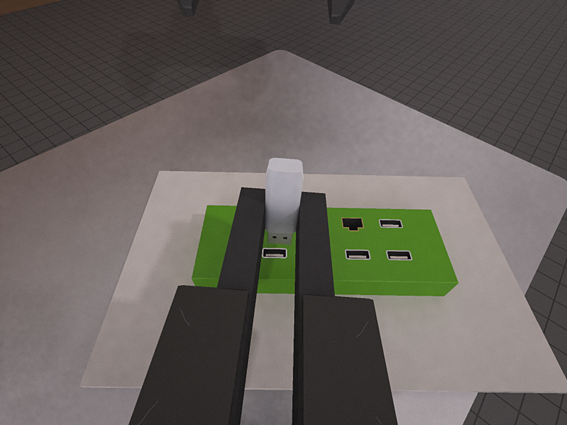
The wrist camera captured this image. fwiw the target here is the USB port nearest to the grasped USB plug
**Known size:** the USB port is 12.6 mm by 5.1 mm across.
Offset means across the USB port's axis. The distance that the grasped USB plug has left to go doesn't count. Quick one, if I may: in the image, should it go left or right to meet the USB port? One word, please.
left
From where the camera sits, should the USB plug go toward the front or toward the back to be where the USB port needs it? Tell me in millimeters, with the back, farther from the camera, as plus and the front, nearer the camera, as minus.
+2 mm
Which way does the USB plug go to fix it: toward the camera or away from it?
Away from the camera, 2 mm.
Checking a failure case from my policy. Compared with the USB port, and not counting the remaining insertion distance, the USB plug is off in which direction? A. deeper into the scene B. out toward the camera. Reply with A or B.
B
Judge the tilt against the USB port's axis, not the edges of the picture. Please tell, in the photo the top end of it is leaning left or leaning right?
right
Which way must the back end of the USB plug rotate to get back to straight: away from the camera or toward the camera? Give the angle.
Toward the camera, 2°
